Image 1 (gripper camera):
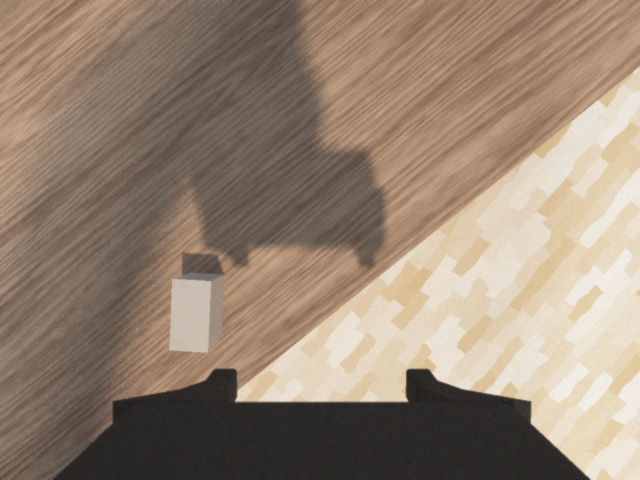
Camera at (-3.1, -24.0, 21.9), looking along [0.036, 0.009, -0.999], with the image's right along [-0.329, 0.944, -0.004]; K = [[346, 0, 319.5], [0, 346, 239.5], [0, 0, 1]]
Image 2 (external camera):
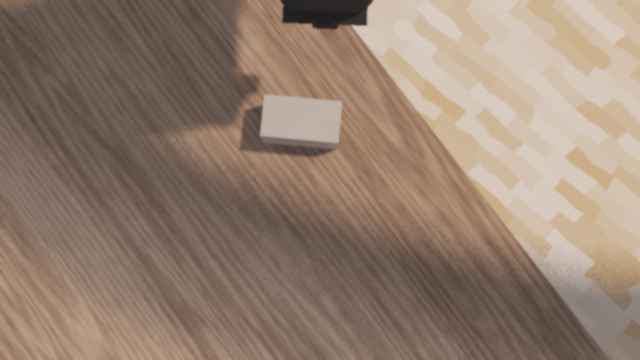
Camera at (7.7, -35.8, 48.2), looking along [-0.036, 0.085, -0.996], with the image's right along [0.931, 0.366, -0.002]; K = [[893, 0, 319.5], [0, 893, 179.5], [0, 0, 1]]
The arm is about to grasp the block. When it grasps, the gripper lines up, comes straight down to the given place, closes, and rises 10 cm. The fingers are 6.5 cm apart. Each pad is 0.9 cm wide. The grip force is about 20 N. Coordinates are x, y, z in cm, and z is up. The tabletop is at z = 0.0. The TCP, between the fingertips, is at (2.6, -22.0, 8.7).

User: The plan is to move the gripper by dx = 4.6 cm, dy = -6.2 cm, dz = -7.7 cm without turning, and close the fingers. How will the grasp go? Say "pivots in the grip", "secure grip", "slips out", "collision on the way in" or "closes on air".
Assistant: closes on air

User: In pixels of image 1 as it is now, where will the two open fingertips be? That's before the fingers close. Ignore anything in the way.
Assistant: (147, 363) and (253, 363)
